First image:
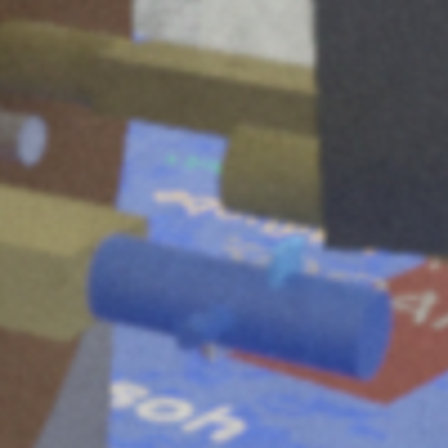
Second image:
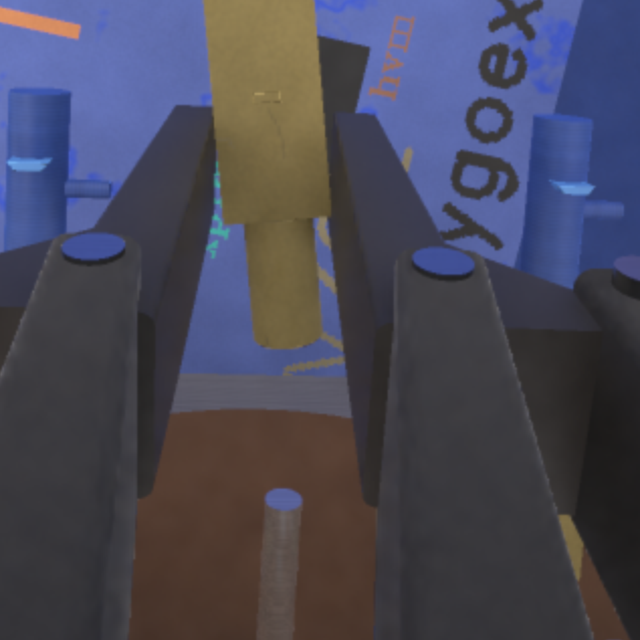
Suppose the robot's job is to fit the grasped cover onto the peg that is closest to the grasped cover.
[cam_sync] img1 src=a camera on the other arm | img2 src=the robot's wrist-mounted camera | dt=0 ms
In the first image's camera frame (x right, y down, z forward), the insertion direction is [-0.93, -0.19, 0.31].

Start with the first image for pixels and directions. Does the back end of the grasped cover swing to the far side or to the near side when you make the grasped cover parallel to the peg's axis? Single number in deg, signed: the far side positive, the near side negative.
-8.5
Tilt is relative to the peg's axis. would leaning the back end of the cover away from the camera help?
no
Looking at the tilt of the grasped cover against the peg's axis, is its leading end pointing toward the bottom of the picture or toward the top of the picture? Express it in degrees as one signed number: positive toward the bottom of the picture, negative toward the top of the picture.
-0.1
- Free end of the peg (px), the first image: [32, 140]
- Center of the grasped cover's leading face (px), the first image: [231, 168]
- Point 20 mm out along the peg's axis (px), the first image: [194, 172]
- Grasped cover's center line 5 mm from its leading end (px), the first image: [276, 177]
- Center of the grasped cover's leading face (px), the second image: [288, 336]
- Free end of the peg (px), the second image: [283, 499]
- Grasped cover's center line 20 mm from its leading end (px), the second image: [275, 190]
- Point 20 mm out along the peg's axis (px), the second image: [292, 361]
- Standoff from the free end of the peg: 23.8 mm
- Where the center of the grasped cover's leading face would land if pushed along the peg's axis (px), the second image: [277, 503]
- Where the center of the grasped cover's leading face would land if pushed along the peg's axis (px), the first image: [36, 130]
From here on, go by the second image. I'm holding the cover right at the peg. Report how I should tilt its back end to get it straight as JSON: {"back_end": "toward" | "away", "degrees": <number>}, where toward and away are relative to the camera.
{"back_end": "toward", "degrees": 1.6}
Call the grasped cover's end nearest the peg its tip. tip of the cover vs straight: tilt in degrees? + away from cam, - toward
-1.6°
